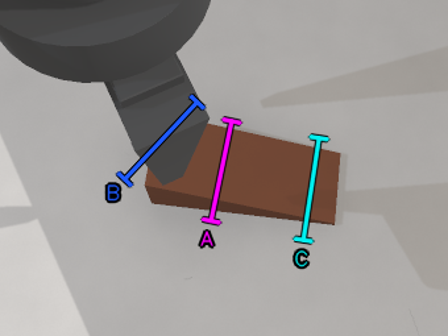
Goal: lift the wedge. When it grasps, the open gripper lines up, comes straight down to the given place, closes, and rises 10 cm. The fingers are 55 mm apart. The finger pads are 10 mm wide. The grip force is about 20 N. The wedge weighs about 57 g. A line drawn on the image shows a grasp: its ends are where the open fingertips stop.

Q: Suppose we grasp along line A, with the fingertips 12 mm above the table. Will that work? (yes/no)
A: yes
